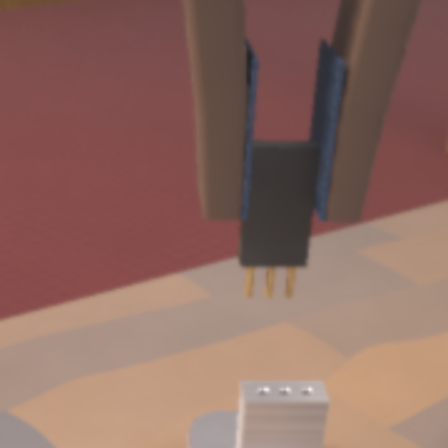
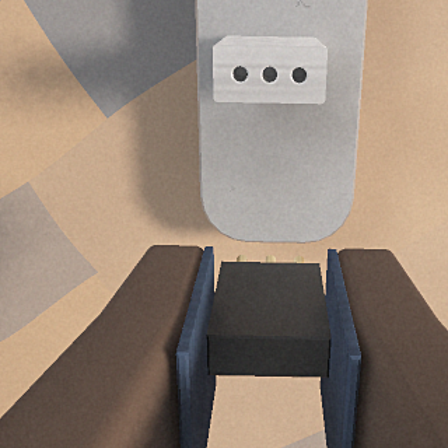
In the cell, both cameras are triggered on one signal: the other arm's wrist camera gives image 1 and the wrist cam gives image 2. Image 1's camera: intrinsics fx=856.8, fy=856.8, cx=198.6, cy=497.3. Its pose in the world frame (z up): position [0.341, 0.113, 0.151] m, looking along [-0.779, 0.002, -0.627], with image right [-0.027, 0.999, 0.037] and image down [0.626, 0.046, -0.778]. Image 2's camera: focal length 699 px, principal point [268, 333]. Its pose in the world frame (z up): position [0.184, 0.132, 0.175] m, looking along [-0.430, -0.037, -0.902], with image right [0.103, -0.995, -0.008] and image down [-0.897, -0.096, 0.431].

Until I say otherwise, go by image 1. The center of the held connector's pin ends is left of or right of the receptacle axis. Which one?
Left

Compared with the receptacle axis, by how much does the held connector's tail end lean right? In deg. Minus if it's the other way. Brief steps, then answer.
Tip at [268, 296]
30 mm back along its center line: [280, 173]
If it were straight, that would be at [280, 174]
The difference has a component of 0.2 px left
At about 4.39 px/mm, that's 0.2 / 4.39 = 0.0 mm
Its tail end leans asin(0.0 / 30) = 0° that way
Final answer: 0

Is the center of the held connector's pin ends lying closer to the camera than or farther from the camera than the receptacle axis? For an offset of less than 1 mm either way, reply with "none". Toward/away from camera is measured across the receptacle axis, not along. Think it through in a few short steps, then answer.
Tip at [268, 296], receptacle at [284, 391]
Gap along the axis ≈ 8.8 mm
Pushed straight in, it lands at [265, 328]
Its miss has a component of 60.9 px farther from the camera
Scale that way ≈ 2.04 px/mm
Offset = 60.9 / 2.04 = 29.9 mm
Final answer: Farther
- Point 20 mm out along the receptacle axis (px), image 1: [293, 311]
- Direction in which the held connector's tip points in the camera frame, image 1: [-0.04, 0.79, 0.62]
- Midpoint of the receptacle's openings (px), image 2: [269, 74]
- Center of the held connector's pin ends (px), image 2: [270, 260]
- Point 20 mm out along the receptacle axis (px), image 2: [268, 88]
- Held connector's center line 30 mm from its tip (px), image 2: [269, 335]
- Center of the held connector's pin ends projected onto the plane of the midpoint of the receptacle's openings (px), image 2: [270, 244]

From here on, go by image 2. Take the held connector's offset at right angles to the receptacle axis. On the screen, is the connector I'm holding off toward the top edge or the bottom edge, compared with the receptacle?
bottom

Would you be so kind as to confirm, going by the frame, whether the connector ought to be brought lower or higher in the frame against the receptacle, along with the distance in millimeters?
Higher, 30.4 mm

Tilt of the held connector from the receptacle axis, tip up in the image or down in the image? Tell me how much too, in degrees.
Up, 1°
